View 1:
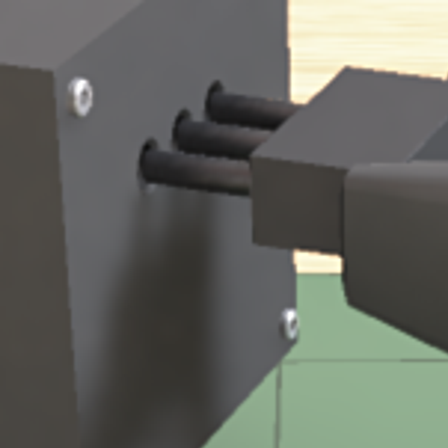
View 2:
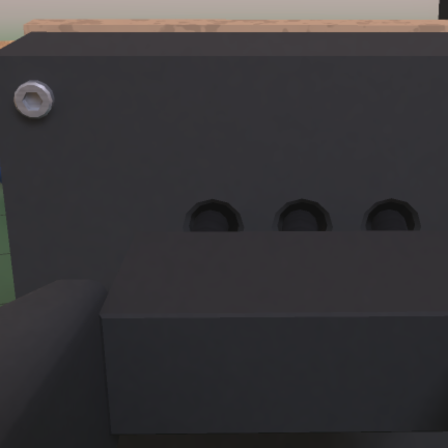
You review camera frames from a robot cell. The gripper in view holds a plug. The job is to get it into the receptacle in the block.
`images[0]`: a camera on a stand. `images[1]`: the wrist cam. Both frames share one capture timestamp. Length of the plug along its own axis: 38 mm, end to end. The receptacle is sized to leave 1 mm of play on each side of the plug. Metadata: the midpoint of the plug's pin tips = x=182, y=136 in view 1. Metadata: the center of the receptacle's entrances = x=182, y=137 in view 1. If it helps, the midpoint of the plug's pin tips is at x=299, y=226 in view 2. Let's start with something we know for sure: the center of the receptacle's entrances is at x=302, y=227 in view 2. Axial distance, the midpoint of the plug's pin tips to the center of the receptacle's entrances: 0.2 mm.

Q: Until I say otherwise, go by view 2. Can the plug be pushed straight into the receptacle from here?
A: Yes. It's lined up and straight, so guide it straight in.
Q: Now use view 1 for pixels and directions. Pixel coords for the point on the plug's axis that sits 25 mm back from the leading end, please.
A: x=347, y=159
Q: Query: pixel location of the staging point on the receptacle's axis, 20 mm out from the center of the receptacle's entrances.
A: x=313, y=154
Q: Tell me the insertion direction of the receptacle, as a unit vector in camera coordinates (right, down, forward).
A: [-0.95, -0.18, 0.24]
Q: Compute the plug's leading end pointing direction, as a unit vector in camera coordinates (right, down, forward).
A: [-0.95, -0.18, 0.24]
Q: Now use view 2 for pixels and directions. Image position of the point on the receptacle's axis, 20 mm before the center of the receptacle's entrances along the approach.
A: x=302, y=291
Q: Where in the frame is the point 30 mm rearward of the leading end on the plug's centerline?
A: x=300, y=332
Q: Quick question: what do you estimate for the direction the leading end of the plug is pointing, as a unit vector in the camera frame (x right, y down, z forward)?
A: [-0.02, -0.32, 0.95]
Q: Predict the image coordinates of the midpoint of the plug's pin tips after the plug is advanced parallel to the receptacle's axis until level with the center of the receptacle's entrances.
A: x=299, y=225
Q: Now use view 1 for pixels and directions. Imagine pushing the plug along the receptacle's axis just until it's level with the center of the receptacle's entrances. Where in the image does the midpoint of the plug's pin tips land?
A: x=181, y=136
